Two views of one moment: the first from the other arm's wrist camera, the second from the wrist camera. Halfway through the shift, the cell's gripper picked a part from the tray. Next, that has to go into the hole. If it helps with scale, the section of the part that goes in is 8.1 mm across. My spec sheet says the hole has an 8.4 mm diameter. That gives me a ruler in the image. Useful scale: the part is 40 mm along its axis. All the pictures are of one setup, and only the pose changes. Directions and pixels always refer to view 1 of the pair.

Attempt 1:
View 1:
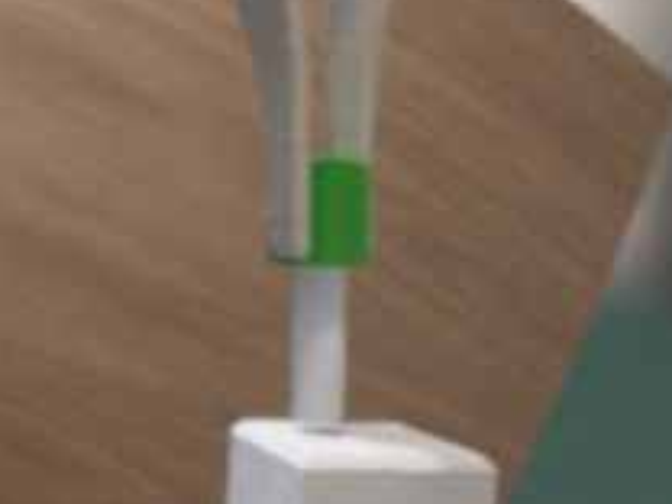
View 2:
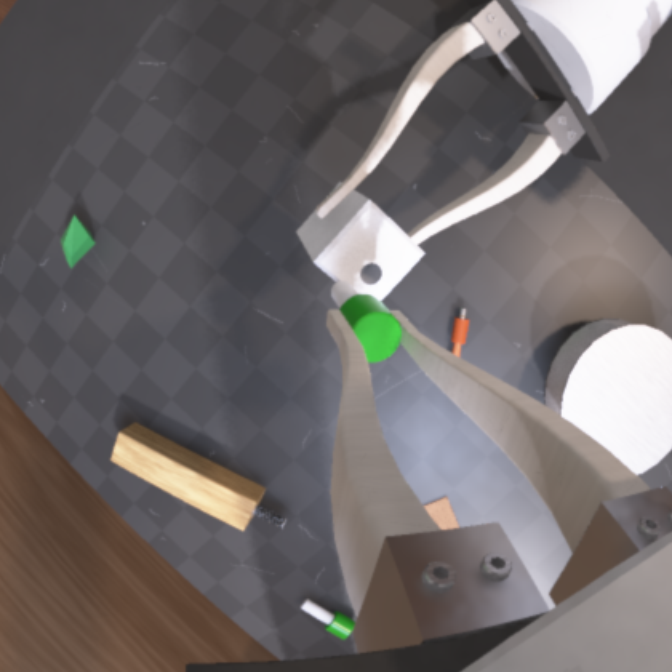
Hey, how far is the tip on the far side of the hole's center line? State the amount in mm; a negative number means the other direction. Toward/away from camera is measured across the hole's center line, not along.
12.3
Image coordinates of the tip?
(317, 417)
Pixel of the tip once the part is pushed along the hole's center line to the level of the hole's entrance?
(316, 419)

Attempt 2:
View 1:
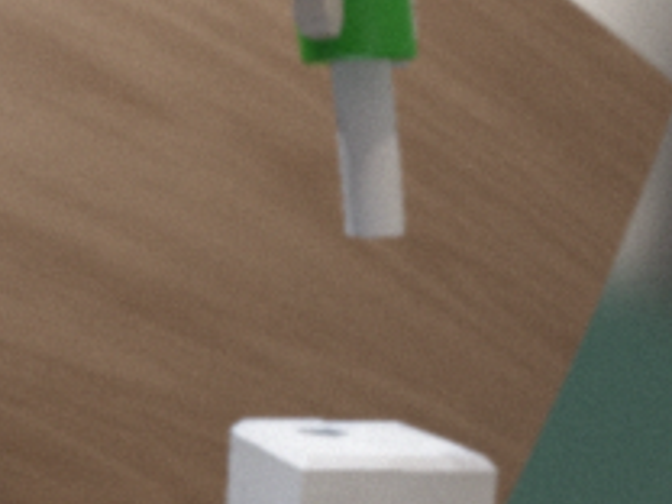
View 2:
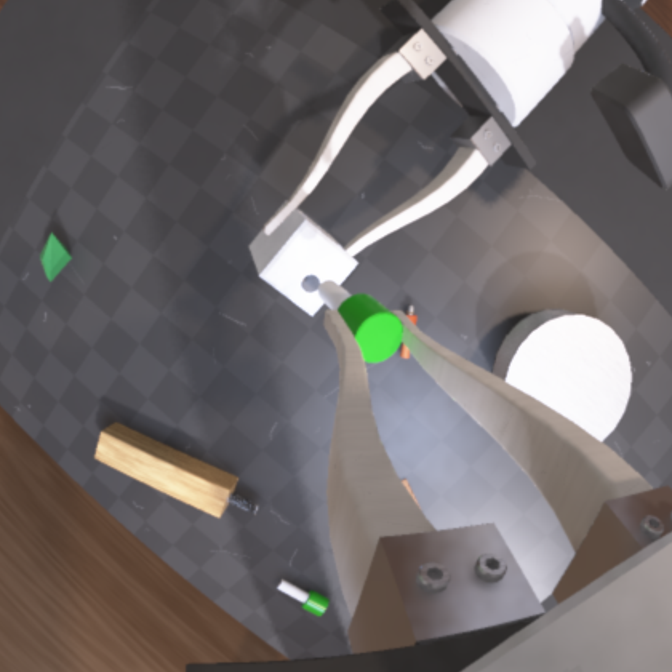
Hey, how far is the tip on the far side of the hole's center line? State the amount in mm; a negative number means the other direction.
-3.3
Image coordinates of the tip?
(375, 233)
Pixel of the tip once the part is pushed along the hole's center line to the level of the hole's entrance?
(366, 439)
